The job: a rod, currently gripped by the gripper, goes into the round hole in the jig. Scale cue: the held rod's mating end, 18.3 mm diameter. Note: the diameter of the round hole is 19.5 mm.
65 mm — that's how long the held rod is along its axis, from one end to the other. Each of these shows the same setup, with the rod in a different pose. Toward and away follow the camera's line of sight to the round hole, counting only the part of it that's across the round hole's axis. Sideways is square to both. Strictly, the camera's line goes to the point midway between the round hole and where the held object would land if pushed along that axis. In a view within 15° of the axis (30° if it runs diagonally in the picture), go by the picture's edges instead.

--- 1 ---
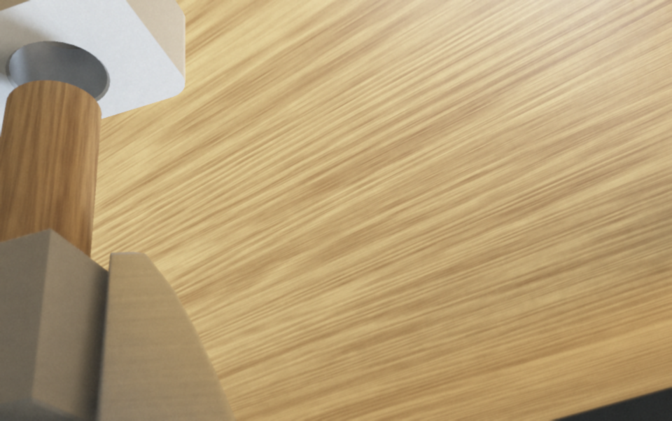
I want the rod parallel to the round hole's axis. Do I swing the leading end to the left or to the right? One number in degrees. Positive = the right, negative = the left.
0
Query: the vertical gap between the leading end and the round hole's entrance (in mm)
9.3

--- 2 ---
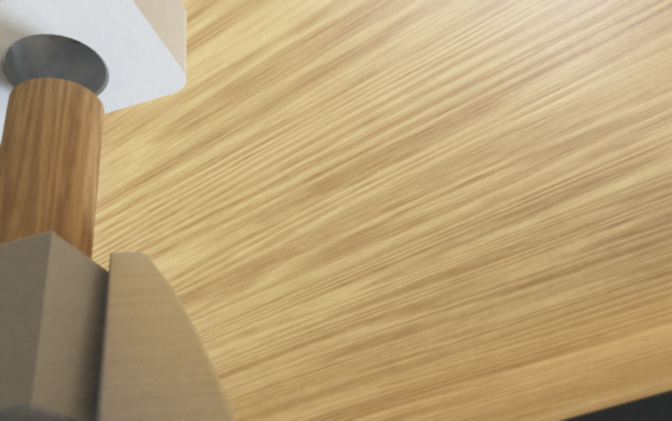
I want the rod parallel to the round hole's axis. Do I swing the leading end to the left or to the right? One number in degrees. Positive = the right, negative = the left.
0
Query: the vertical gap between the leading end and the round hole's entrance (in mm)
6.8
